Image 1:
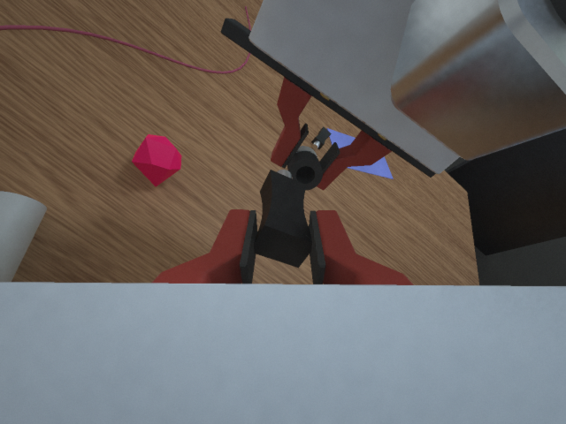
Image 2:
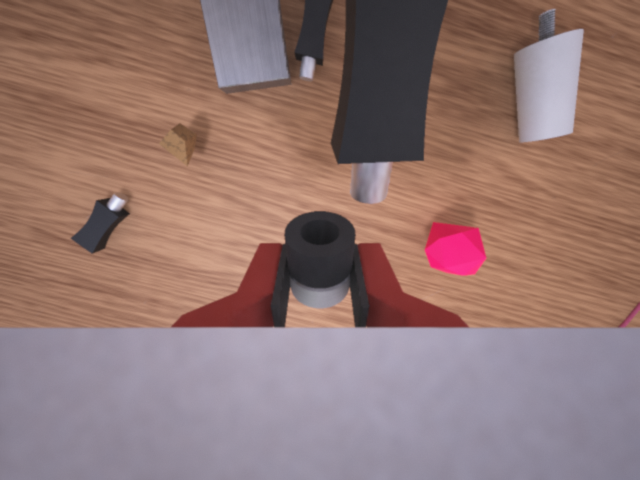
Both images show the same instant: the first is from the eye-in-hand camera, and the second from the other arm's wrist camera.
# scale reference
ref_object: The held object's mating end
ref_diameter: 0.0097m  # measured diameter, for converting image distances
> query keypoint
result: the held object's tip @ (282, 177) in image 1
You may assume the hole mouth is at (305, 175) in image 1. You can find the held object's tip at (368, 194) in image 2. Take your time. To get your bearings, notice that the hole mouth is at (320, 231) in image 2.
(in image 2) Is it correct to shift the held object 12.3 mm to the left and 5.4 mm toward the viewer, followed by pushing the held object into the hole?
Yes. It's already straight, so go ahead.
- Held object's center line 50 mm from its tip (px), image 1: (282, 242)
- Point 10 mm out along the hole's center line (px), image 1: (307, 183)
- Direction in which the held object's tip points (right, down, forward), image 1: [0.00, -0.58, 0.82]
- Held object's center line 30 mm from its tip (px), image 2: (385, 57)
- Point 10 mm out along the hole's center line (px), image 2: (320, 201)
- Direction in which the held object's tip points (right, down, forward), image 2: [0.00, 0.77, 0.64]
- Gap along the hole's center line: 9.5 mm
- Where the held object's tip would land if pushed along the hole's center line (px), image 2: (364, 222)
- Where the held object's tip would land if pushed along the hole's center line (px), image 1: (282, 170)
